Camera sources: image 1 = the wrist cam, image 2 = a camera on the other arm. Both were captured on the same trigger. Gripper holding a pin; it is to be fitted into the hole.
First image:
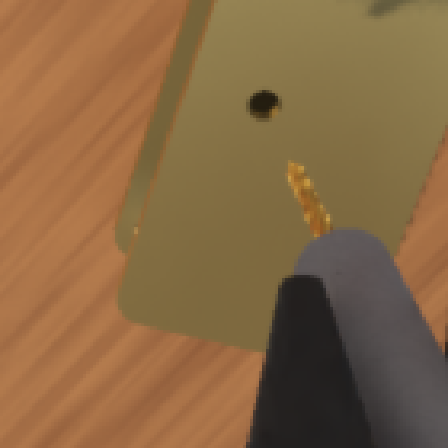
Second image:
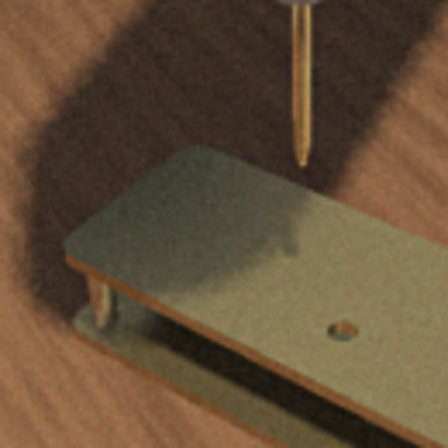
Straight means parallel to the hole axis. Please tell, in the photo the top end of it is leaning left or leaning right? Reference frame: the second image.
left

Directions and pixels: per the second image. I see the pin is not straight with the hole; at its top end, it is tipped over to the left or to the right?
It is tipped to the left.

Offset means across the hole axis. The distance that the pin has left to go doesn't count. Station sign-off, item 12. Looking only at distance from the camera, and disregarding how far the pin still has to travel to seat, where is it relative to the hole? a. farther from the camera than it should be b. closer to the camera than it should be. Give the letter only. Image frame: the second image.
a

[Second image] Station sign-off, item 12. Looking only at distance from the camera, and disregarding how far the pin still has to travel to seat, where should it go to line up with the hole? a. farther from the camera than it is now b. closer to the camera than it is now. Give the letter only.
b

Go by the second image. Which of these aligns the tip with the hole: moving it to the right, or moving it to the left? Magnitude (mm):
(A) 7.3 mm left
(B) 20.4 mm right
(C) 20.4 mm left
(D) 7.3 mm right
D

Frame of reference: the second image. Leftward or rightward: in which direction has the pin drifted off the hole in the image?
Leftward

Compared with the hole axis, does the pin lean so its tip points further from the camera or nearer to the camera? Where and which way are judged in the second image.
nearer
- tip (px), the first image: (290,162)
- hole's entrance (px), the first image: (264,105)
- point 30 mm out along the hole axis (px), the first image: (290,217)
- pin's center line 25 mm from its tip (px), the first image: (338,263)
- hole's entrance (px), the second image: (342,331)
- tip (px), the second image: (302,167)
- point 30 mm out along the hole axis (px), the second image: (353,172)
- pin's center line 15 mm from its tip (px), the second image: (301,68)
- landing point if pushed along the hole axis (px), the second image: (297,321)
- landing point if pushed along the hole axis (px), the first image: (264,57)

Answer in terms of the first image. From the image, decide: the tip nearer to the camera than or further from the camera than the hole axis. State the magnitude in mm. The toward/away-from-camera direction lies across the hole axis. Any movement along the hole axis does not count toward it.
7.4 mm nearer

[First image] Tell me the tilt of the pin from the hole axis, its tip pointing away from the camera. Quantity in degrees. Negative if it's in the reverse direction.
3

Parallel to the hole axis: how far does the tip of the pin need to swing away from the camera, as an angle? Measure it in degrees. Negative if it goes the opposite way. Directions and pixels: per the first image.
-3
